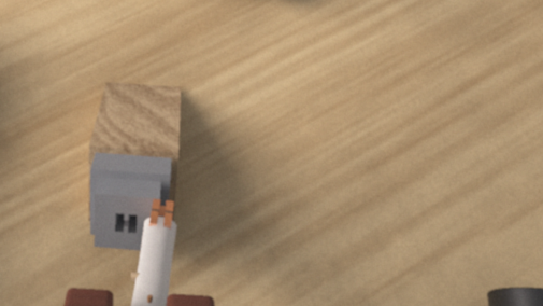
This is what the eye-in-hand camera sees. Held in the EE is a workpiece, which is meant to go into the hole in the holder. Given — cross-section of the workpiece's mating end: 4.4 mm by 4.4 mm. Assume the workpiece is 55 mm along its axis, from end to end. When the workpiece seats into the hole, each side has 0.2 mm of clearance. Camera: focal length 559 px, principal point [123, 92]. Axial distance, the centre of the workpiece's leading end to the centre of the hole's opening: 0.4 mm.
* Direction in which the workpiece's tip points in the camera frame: [0.14, -0.38, 0.91]
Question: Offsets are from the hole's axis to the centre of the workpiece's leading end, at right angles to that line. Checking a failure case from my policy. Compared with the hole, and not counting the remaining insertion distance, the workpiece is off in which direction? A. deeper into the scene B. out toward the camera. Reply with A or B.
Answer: B
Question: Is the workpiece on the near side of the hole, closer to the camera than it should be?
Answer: Yes
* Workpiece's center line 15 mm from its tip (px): [156, 253]
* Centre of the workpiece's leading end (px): [162, 208]
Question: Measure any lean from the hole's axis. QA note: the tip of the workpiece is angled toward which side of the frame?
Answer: Right
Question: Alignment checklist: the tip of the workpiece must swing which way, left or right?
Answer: left
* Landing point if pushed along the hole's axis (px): [162, 207]
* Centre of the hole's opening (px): [126, 223]
